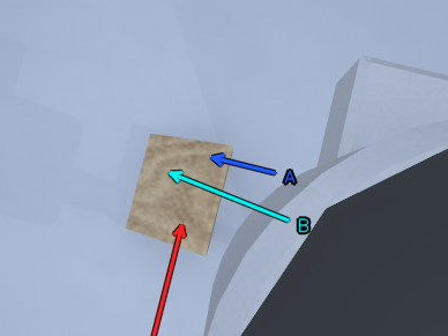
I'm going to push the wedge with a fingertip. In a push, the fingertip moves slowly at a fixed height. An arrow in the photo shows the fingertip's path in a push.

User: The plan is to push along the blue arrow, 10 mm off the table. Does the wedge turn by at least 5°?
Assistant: Yes.
